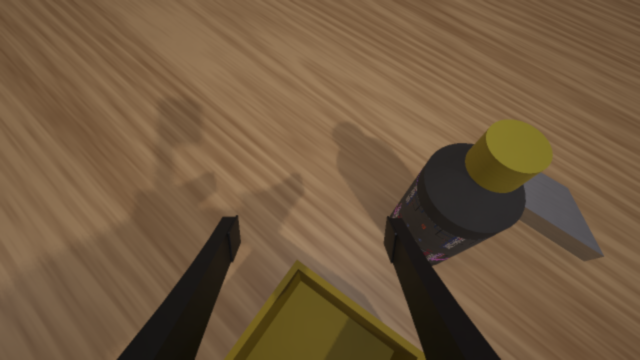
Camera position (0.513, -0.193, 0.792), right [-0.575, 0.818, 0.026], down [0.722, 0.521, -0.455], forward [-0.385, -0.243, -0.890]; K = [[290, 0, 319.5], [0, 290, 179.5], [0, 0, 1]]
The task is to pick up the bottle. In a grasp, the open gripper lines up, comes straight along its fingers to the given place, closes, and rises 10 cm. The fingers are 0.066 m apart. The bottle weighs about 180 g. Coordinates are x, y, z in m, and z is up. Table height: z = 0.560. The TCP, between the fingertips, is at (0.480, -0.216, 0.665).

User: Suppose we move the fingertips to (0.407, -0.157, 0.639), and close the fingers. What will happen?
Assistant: It's held firmly, and lifts cleanly.

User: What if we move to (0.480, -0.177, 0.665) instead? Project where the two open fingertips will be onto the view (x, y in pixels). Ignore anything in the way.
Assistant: (308, 280) and (463, 281)

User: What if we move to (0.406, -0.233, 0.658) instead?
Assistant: (306, 115) and (418, 117)

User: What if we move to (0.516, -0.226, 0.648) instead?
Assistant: (178, 287) and (320, 288)

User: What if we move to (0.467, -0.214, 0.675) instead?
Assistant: (257, 199) and (407, 200)
